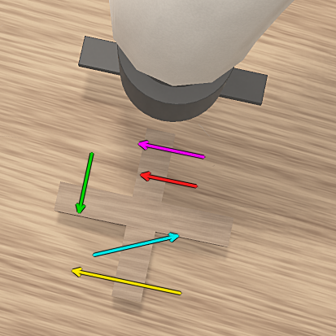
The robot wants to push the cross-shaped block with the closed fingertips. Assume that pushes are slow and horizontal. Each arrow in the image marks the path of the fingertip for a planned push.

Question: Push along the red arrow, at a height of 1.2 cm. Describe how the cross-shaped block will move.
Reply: It slides, and turns counterclockwise by about 20° (seen from above).
